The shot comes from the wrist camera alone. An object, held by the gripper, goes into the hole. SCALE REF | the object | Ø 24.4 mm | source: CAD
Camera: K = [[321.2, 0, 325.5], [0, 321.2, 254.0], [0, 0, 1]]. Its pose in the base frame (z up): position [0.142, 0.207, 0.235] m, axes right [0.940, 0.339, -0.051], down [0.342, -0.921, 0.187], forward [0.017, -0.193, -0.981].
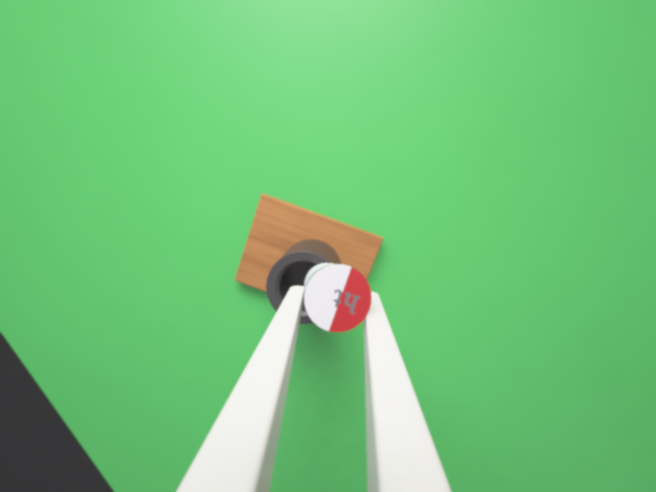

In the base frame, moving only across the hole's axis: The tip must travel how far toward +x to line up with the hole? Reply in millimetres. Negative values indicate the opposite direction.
-11.3
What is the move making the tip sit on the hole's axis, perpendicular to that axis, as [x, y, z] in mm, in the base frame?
[-11.3, -7.9, 0.0]
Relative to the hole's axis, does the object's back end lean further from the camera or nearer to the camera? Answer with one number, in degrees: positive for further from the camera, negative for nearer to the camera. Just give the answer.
-13.4
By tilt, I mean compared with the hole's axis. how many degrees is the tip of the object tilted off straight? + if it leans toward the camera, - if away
-13.4°
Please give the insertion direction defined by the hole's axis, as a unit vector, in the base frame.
[0.00, 0.00, -1.00]
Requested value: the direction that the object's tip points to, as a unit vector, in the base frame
[-0.04, -0.23, -0.97]
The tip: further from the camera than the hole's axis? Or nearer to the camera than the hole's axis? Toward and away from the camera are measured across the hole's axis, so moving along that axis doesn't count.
Nearer
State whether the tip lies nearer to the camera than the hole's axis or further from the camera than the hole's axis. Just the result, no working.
Nearer
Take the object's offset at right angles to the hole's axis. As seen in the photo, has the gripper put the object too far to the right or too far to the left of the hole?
It has put it too far to the right.
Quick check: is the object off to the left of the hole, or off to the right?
It's off to the right.
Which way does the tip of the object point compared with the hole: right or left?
Left
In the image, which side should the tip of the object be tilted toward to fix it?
Right
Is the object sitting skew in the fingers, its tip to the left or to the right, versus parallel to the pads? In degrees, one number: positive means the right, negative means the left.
-5.9
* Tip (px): (326, 284)
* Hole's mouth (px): (303, 288)
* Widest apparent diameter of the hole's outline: 50 px
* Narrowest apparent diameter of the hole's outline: 48 px
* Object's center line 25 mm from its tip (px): (329, 288)
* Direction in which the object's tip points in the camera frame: [-0.07, 0.02, 1.00]
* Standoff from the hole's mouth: 4.1 mm
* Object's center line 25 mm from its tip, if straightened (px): (323, 299)
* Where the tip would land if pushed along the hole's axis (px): (326, 282)
